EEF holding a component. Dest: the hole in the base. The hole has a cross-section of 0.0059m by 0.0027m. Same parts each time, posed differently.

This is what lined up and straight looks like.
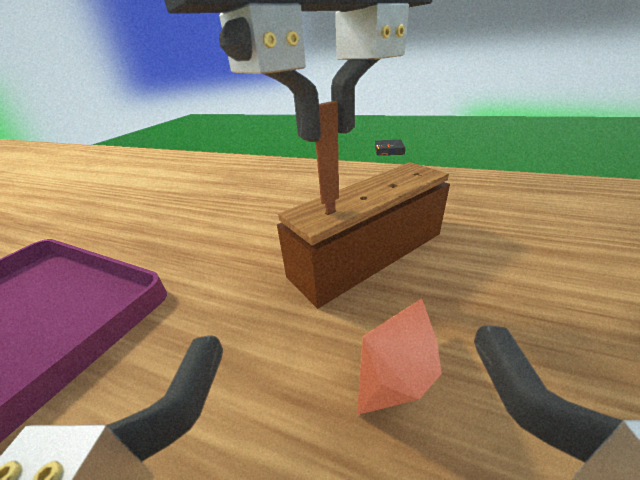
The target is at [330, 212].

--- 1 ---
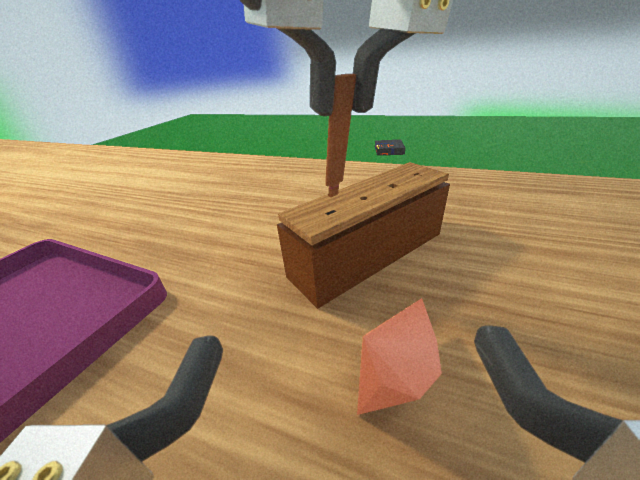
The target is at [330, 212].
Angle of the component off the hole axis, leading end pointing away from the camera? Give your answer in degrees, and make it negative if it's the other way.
4.3
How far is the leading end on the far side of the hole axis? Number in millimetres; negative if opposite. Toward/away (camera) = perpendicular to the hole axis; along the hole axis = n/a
-2.3
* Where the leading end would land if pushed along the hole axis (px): [334, 214]
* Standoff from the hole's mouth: 11.0 mm

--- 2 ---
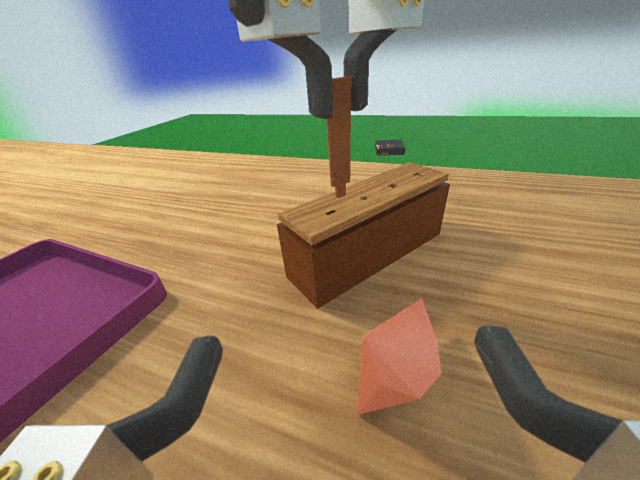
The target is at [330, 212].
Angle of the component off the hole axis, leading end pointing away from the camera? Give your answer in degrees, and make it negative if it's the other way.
0.2
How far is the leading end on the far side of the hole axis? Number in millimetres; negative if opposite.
-0.3
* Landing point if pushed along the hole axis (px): [341, 212]
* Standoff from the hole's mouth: 9.2 mm

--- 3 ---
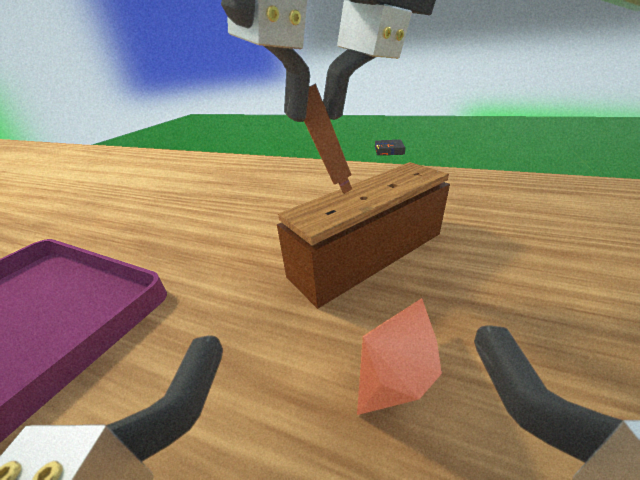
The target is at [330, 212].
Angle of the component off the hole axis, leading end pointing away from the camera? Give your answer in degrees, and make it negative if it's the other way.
-5.9
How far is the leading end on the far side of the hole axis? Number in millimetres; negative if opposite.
7.1
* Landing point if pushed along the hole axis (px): [347, 205]
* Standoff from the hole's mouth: 8.4 mm

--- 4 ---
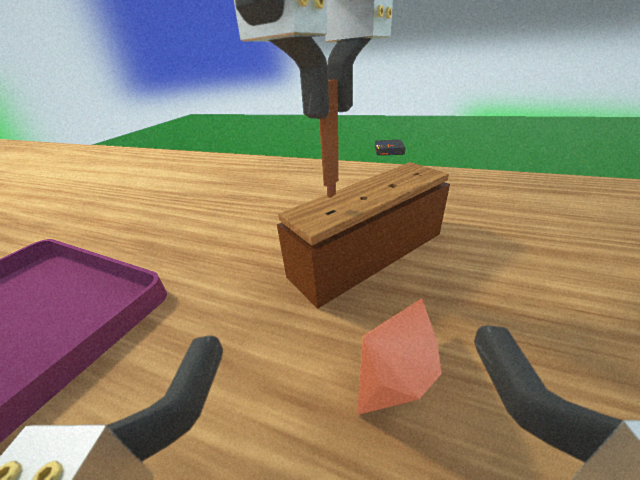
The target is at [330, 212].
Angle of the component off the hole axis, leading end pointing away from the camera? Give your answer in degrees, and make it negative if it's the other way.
-2.5
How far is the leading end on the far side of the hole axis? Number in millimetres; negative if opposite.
3.3
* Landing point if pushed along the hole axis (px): [332, 209]
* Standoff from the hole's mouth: 8.0 mm

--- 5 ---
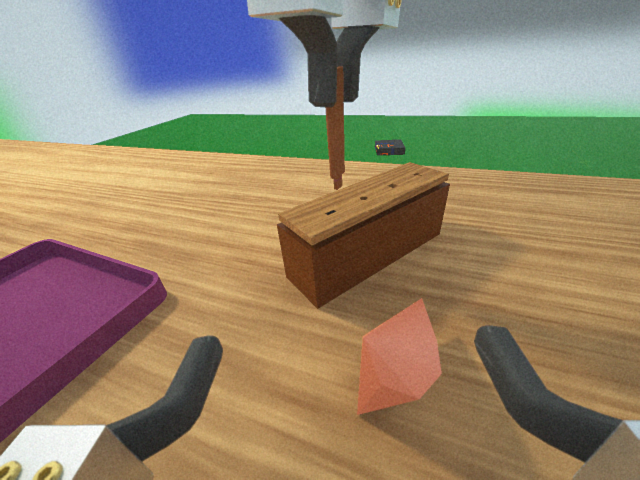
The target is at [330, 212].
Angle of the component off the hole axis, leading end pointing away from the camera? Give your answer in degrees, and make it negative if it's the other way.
0.9
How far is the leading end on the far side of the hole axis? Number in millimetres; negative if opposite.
3.1
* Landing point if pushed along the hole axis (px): [339, 209]
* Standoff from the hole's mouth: 12.4 mm

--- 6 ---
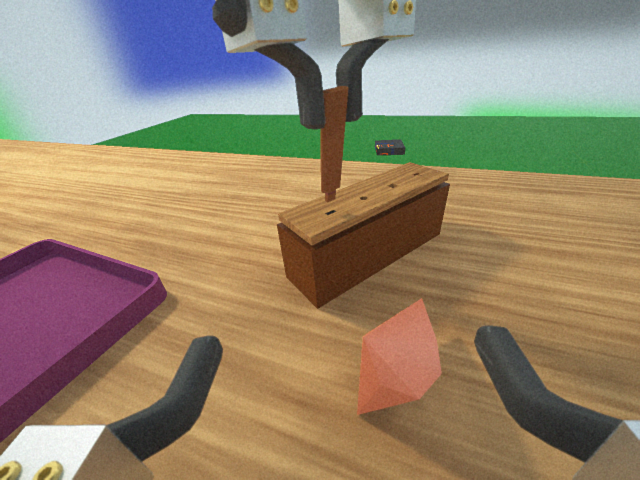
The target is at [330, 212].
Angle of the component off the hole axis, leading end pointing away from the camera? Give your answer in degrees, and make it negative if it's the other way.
10.5
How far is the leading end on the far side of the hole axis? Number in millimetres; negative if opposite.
-0.1
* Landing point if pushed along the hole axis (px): [330, 212]
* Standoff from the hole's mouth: 7.3 mm

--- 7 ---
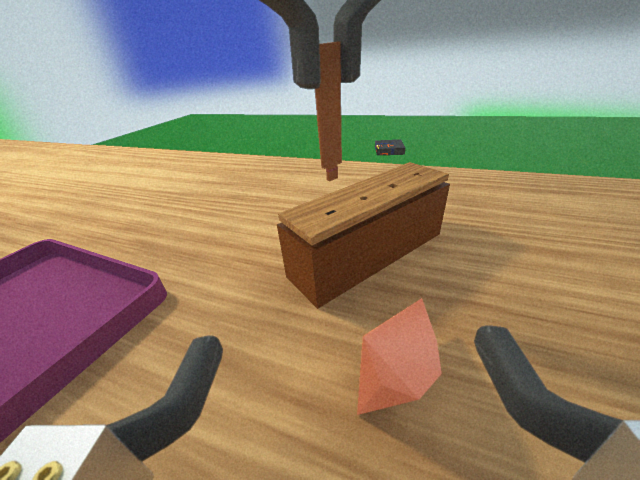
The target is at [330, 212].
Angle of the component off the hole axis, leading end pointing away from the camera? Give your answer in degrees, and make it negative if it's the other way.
2.0
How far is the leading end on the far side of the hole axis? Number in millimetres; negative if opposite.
-6.0
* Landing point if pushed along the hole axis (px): [334, 218]
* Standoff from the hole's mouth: 21.0 mm
